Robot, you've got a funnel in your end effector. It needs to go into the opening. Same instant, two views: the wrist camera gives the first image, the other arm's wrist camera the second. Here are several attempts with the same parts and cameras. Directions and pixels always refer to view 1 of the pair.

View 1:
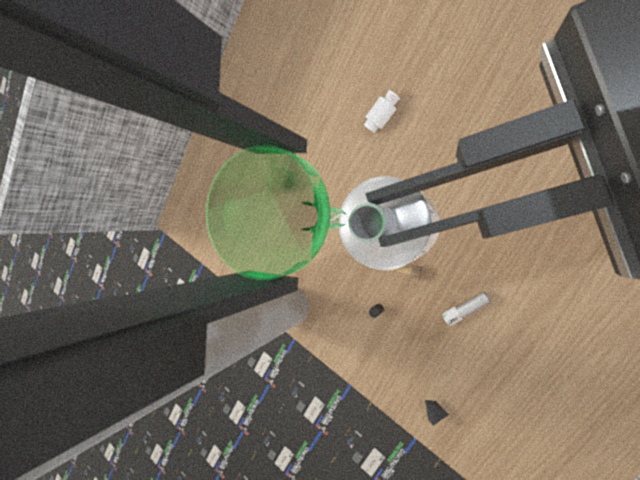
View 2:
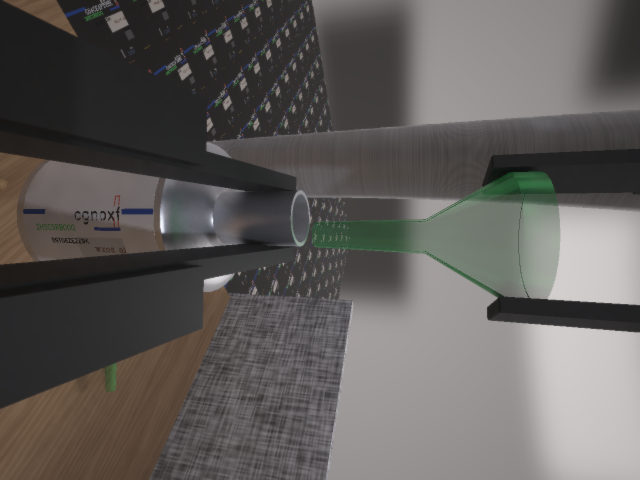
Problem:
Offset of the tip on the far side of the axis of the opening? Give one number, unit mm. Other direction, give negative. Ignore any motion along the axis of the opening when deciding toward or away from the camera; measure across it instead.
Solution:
+16.3
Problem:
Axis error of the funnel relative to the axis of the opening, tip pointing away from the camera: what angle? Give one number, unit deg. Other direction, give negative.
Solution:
0
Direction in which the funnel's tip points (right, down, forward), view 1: [0.40, -0.02, 0.92]

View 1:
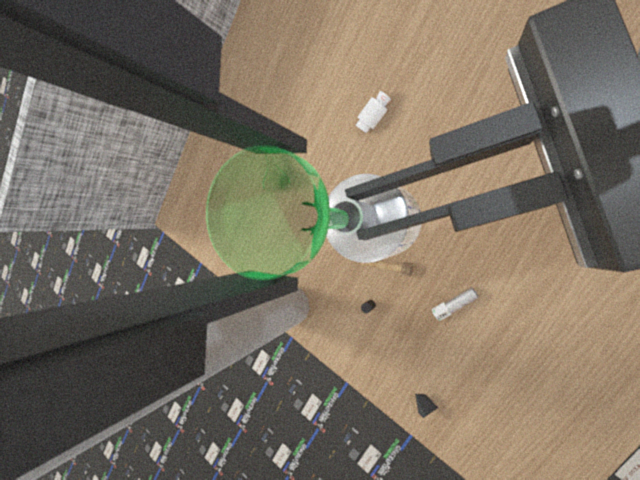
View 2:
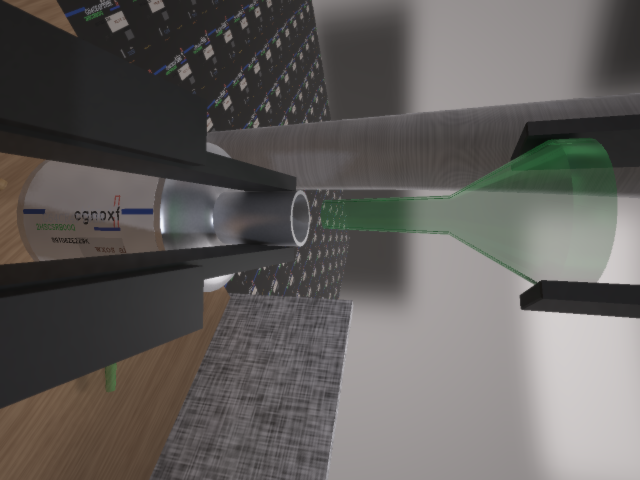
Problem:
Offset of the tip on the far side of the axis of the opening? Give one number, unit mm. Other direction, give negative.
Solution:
-0.2
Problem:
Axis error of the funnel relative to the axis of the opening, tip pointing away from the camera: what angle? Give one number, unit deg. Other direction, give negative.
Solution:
0
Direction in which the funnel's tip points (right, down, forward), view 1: [0.40, -0.02, 0.92]

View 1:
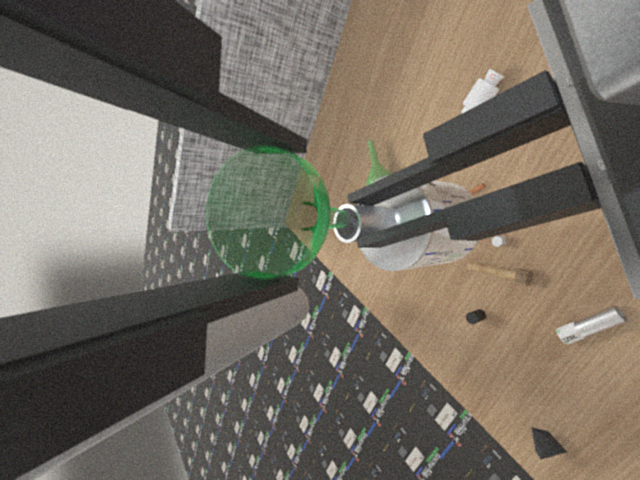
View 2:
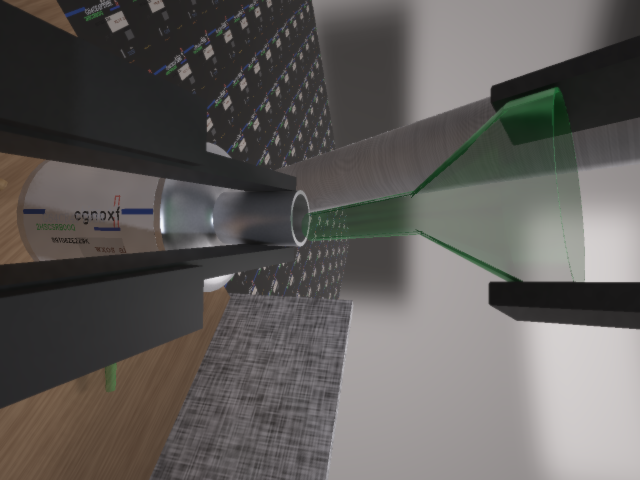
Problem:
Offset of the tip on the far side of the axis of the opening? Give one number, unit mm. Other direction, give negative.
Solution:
+1.8
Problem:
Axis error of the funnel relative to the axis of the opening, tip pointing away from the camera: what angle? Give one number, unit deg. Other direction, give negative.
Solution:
+25
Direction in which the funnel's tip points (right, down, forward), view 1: [0.40, -0.02, 0.92]

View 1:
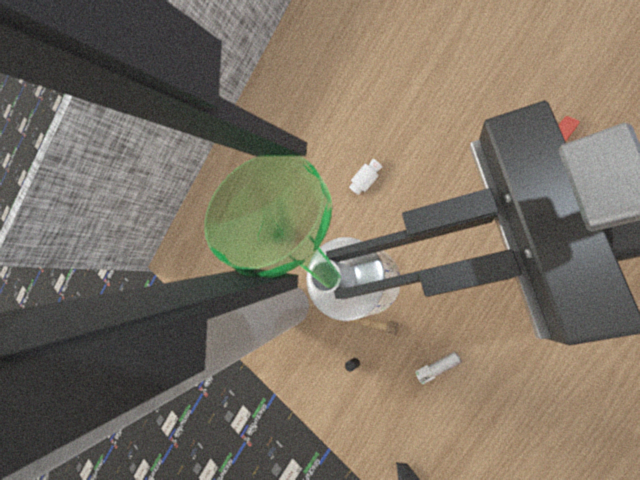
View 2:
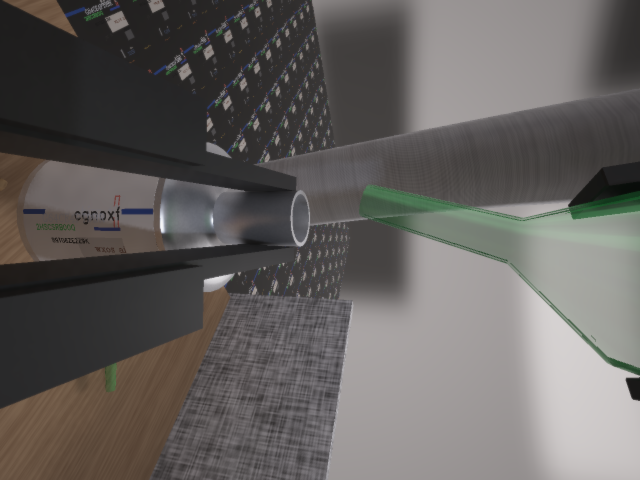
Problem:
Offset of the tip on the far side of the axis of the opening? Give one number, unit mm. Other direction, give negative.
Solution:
-16.3
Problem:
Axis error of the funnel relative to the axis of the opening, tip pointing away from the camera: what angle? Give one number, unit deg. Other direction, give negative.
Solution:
+1
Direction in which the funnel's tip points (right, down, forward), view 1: [0.33, 0.42, 0.85]

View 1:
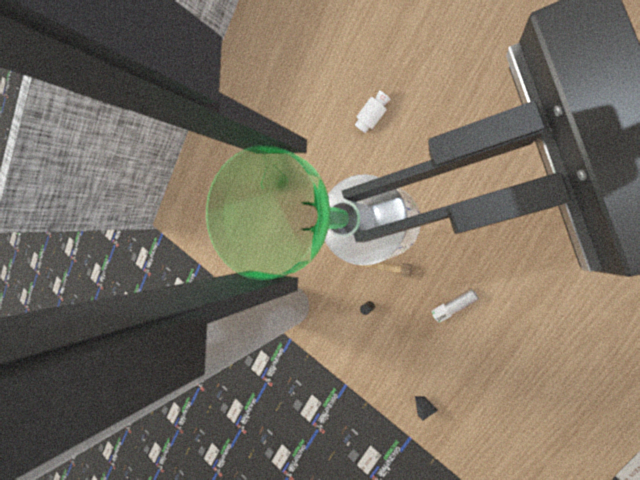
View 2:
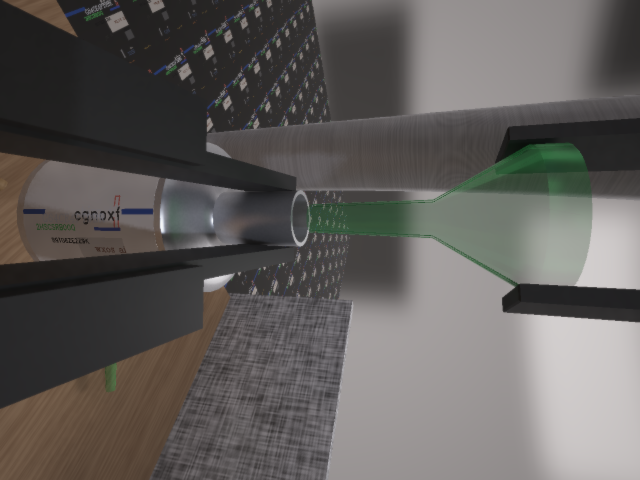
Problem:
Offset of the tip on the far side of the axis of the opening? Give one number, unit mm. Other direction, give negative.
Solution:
0.0
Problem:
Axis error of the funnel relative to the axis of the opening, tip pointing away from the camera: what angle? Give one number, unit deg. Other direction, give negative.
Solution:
0
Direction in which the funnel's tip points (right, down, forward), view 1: [0.40, -0.02, 0.92]

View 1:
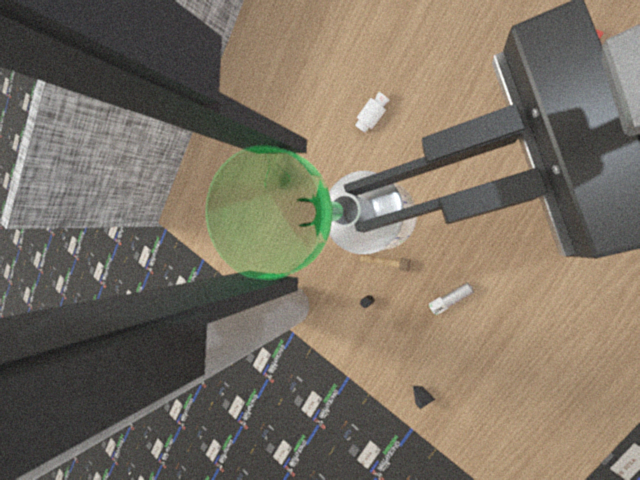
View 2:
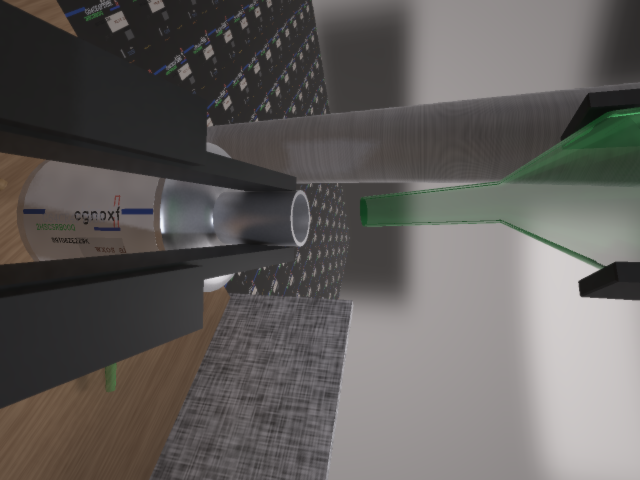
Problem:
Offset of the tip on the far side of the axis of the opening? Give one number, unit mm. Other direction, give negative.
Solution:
-2.9
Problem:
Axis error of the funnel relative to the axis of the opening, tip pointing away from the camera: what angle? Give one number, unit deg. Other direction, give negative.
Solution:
+3
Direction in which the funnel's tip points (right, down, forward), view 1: [0.35, -0.08, 0.93]
